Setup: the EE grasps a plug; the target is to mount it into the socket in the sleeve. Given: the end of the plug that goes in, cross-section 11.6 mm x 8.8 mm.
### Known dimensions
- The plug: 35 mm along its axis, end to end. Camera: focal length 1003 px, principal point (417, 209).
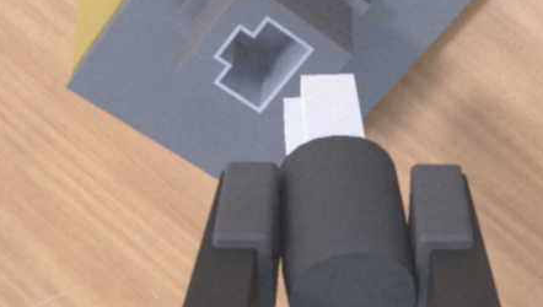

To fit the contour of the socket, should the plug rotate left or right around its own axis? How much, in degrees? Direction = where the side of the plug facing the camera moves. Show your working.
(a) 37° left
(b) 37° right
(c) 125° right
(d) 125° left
Across its tip, its midline runs from (292, 113) to (360, 110)
Matched to the socket, that would run from (299, 95) to (353, 127)
So it's rolled about 37° left
Final answer: b
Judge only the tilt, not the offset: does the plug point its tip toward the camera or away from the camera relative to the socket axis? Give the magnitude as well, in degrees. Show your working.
If it were straight, the plug would be seen about 30° from end-on
It's seen about 35° from end-on
Its rear end leans 35 - 30 = 5° away from the camera, so its tip points toward the camera
Final answer: Toward, 5°
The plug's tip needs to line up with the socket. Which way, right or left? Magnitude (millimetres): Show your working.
Tip at (327, 111), socket at (263, 65)
Gap along the axis ≈ 12.2 mm
Pushed straight in, it lands at (328, 68)
Its miss has a component of 65.2 px right
Scale that way ≈ 7.24 px/mm
Offset = 65.2 / 7.24 = 9.0 mm
Final answer: Left, 9.0 mm
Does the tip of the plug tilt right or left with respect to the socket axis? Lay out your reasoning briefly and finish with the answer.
Tip at (327, 111)
30 mm back along its center line: (348, 269)
If it were straight, that would be at (321, 253)
The difference has a component of 28.9 px right
At about 9.4 px/mm, that's 28.9 / 9.4 = 3.1 mm
Its rear end leans asin(3.1 / 30) = 6° that way, so its tip points left
Final answer: Left
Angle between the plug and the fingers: 7°
